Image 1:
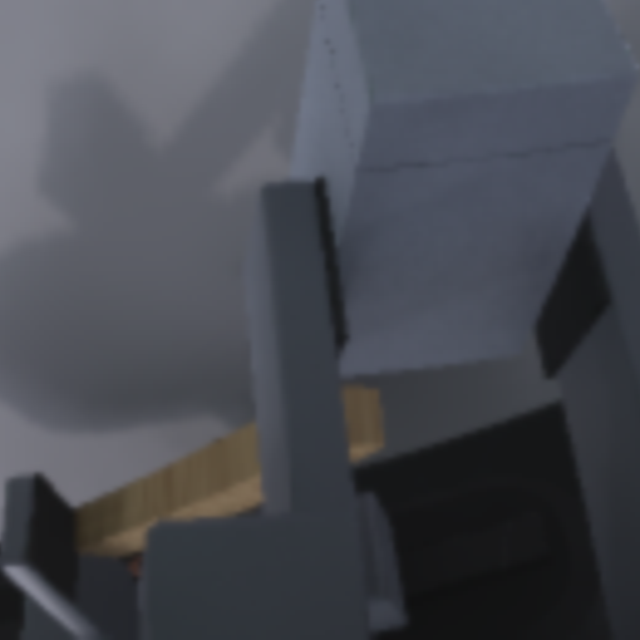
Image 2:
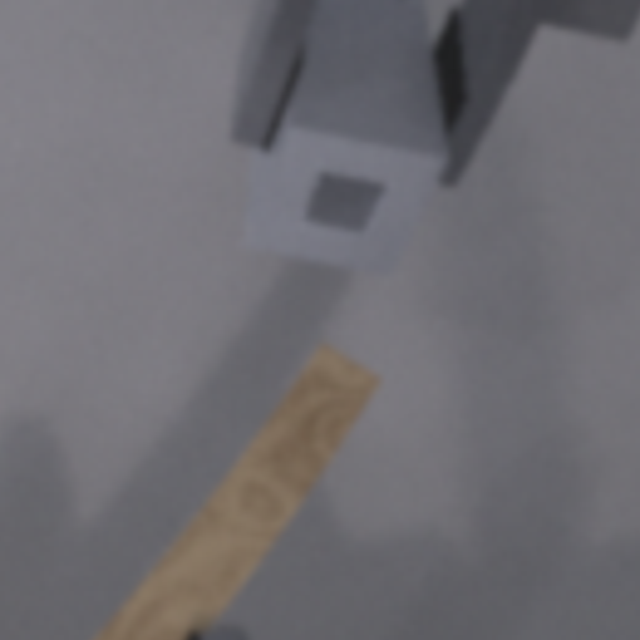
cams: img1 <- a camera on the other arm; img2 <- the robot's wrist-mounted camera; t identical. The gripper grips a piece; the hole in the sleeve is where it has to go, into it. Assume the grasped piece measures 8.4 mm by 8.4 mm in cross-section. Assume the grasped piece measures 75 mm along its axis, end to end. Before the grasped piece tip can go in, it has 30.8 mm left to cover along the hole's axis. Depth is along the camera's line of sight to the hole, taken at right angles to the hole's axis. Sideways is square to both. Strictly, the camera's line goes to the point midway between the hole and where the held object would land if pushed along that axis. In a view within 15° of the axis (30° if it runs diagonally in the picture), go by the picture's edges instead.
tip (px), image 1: [353, 415]
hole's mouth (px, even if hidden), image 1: [397, 284]
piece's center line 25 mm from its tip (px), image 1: [250, 466]
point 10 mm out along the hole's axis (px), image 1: [382, 330]
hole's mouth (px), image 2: [344, 205]
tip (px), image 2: [341, 379]
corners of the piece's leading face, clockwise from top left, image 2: [322, 342], [382, 378], [359, 414], [302, 379]
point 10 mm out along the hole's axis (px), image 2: [344, 258]
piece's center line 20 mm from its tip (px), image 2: [253, 506]
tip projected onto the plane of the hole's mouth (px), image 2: [343, 200]
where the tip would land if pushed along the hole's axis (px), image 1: [394, 291]
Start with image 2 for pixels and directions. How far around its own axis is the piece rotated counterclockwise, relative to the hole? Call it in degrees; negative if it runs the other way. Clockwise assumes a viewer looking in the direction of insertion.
+1
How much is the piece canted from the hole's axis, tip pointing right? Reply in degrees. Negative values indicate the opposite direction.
+27
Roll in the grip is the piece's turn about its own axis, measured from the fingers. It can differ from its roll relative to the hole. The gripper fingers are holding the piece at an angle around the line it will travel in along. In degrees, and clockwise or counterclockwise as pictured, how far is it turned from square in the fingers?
10 degrees, counterclockwise
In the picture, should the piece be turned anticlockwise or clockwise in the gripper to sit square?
clockwise
